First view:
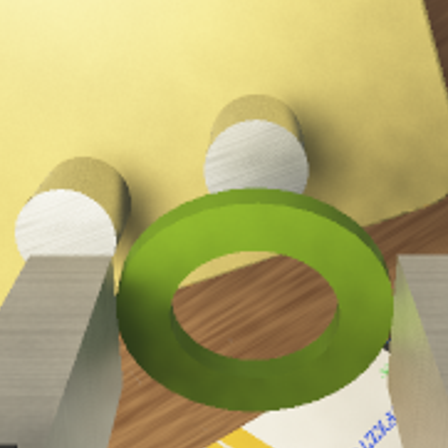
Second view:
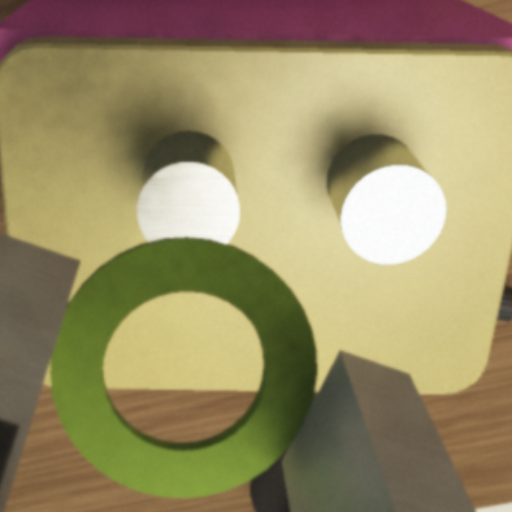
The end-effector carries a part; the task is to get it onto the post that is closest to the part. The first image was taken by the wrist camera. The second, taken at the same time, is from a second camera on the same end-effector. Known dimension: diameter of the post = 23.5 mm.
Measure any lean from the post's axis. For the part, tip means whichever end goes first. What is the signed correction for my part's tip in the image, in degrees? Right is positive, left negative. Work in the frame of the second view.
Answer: 5°

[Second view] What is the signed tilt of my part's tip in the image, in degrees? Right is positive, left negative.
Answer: -5°

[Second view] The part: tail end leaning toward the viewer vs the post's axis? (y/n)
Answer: Yes

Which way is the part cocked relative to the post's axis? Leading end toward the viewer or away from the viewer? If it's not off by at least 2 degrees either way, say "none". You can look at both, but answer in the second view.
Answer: Away

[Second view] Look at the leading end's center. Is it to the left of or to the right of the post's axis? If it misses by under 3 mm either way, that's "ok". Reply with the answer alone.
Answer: ok

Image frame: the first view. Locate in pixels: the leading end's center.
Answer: (254, 300)

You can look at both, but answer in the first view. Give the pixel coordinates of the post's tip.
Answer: (256, 171)

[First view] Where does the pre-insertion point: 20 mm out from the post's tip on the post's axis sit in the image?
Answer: (255, 200)

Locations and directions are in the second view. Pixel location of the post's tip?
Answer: (188, 212)

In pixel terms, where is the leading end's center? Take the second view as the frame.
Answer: (183, 366)

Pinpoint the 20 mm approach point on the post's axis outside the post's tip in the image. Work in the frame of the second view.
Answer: (187, 245)

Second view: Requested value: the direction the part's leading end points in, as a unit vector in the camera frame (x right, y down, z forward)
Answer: [-0.08, -0.24, 0.97]

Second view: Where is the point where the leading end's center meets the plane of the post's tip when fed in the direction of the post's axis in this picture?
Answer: (187, 214)

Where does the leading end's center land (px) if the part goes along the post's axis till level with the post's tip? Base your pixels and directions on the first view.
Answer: (256, 170)

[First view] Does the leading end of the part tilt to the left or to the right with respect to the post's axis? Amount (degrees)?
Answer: 1 degree left
